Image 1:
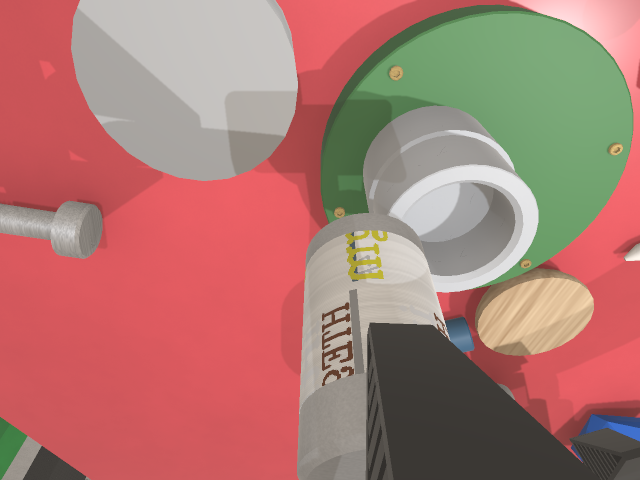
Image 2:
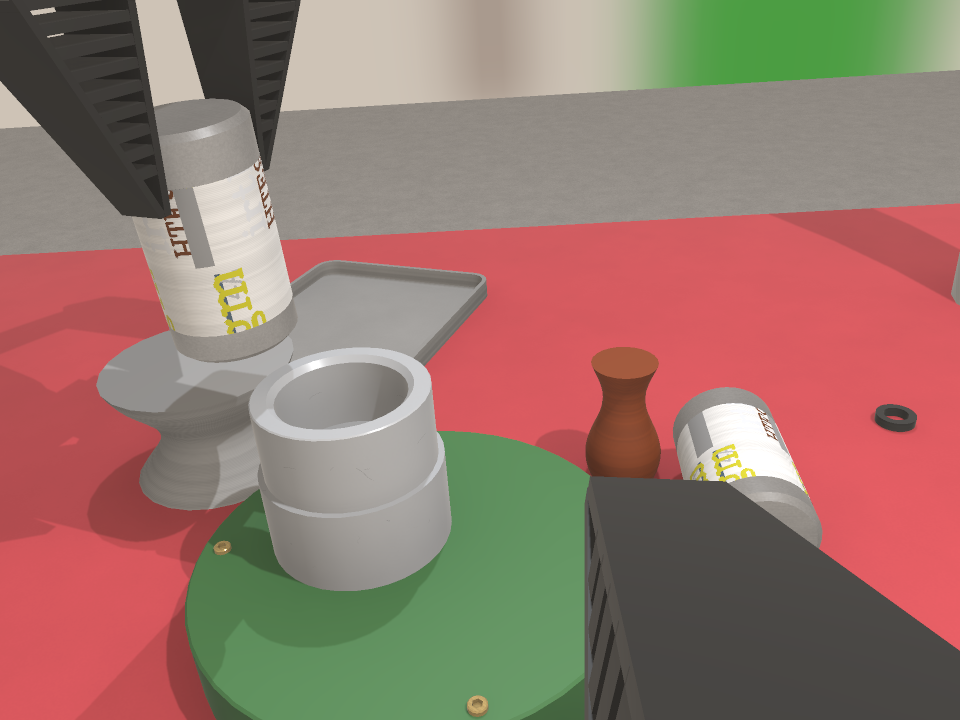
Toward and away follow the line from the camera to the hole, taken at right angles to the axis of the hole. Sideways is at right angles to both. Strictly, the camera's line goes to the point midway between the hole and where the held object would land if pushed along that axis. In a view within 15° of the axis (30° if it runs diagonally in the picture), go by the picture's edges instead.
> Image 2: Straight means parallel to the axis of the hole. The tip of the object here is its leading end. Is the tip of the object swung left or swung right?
It's swung right.
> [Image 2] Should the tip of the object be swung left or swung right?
It should be swung left.
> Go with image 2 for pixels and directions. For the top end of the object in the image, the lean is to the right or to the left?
left
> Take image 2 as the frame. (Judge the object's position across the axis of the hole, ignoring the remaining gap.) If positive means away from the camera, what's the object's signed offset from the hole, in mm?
+23.0 mm
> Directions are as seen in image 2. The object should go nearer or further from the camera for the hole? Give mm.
Nearer, 23.0 mm.
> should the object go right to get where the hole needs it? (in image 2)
yes
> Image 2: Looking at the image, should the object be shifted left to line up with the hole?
No
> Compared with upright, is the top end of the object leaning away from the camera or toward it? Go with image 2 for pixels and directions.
toward
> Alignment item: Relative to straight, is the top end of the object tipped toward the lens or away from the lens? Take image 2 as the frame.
The top end is tipped 4° toward the lens.
